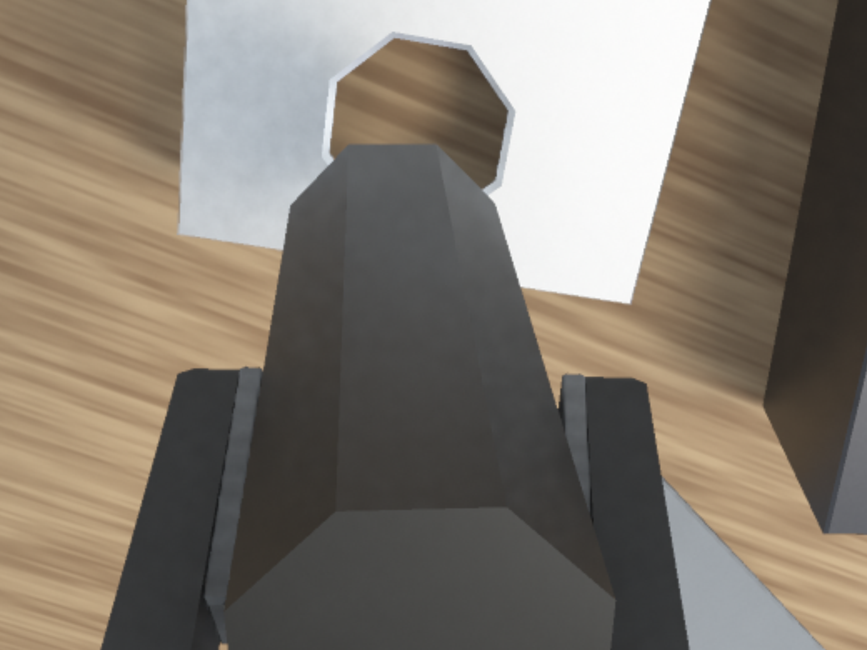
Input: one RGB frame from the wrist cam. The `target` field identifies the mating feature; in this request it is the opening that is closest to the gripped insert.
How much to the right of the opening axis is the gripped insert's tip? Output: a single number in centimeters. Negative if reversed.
-0.2

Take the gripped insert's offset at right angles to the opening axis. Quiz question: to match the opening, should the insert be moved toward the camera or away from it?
Toward it

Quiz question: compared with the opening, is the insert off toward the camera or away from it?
Away from it

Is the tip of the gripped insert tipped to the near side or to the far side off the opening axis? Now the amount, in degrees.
Far side, 1 degree

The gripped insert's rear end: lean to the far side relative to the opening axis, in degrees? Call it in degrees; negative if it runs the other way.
-1

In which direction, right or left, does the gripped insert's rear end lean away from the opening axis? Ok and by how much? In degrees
Right, 3 degrees

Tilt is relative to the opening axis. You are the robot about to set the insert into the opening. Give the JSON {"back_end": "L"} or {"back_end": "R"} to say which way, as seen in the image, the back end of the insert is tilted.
{"back_end": "R"}

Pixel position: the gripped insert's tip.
(394,245)

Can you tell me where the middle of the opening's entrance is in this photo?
(417,134)

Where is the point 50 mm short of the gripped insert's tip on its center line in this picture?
(406,430)

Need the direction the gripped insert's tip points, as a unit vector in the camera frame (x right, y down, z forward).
[-0.07, -0.52, 0.85]

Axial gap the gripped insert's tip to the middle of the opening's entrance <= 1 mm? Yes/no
No

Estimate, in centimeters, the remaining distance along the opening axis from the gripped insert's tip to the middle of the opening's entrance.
3.5 cm

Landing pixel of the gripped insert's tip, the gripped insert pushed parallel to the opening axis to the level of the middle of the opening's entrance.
(402,163)
